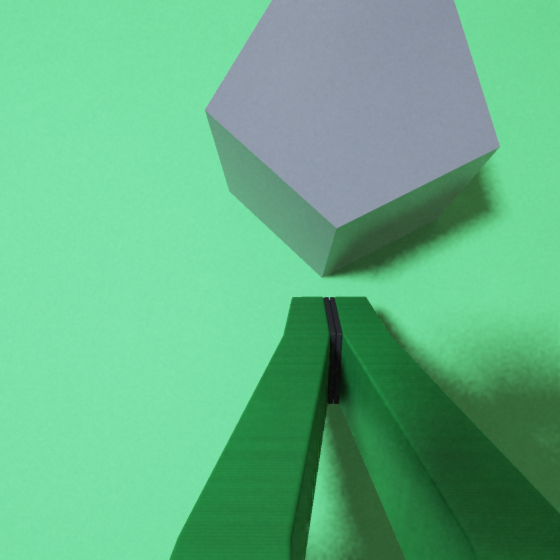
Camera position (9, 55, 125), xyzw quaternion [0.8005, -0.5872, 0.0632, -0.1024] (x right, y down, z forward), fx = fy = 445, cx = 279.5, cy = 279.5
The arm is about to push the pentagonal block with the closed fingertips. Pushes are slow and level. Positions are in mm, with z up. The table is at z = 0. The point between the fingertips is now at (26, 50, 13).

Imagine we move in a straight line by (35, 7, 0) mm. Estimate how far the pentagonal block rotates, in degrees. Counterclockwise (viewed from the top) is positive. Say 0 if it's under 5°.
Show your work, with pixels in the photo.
The push goes from (328, 329) to (338, 198).
In the photo, it goes mostly up.
The center of mass is at (343, 138). Projected to the push's height, it's at (340, 153).
The push's line passes through the center of mass.
Pushing up, through the center of mass, slides it with almost no turn.
Answer: 0

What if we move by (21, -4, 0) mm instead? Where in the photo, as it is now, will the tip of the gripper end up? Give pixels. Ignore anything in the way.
(364, 255)
